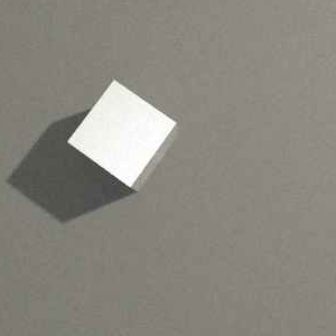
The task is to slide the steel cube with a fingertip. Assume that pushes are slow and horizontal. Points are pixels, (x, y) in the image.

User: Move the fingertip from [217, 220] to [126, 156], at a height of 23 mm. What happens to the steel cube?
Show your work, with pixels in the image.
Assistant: In the image, it goes mostly left.
The center of mass is at [126, 138].
The push's line passes below the center of mass.
Pushing left, below the center of mass, turns it clockwise.
Answer: It slides, and turns clockwise by about 20° (seen from above).
